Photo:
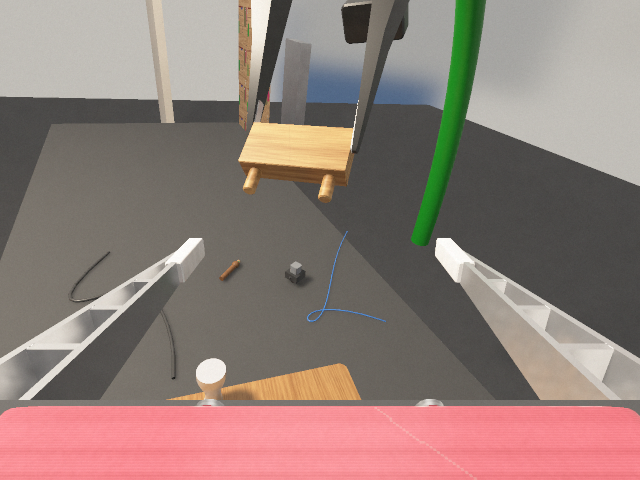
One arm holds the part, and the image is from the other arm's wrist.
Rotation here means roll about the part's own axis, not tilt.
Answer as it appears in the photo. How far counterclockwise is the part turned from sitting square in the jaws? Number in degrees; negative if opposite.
-6

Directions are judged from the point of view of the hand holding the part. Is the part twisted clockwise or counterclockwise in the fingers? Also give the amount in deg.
Counterclockwise, 6 degrees

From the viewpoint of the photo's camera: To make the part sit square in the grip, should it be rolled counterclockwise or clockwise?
Counterclockwise
